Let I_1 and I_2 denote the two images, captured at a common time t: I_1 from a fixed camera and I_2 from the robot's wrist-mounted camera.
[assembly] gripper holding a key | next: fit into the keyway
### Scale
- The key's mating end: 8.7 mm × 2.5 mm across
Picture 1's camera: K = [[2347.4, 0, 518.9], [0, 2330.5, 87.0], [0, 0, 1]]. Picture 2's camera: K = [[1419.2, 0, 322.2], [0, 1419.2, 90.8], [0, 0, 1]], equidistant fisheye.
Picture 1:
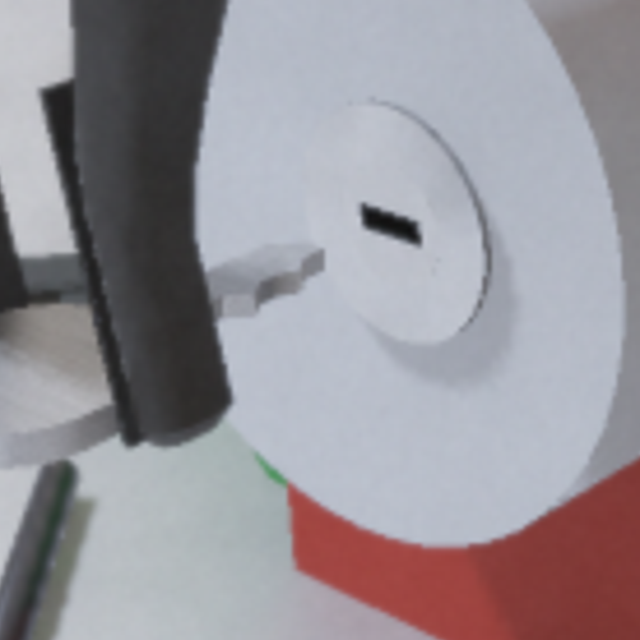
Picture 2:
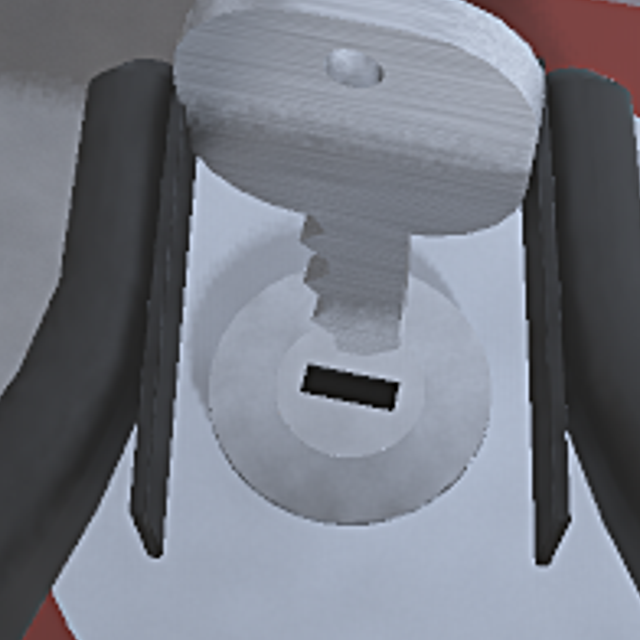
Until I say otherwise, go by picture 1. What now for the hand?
It's lined up and straight, so slide it straight in.
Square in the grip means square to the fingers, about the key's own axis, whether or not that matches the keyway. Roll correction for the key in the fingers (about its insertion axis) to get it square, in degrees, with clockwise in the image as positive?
-11°
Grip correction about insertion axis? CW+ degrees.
-11°
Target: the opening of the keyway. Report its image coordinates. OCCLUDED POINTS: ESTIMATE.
x=390, y=224
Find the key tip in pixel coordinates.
x=315, y=256
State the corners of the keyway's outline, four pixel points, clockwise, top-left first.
x=359, y=201, x=420, y=221, x=422, y=248, x=361, y=227
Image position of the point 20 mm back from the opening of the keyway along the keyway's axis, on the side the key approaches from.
x=253, y=285
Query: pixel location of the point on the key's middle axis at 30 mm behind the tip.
x=89, y=356
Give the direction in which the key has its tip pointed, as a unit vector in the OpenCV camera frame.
[0.67, -0.28, 0.69]
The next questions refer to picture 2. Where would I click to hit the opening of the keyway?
x=350, y=387
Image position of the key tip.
x=353, y=341
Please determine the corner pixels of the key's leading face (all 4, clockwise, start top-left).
x=342, y=326, x=370, y=331, x=364, y=356, x=336, y=350
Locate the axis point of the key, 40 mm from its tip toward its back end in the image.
x=358, y=87
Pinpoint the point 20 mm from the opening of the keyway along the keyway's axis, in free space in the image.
x=351, y=295
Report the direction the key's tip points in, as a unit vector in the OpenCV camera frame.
[0.01, 0.58, 0.82]
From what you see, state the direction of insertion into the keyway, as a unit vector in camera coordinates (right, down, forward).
[0.01, 0.58, 0.82]
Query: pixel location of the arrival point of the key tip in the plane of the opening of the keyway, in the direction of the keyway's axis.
x=352, y=388
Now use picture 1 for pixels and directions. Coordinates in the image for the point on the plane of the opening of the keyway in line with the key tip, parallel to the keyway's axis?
x=389, y=223
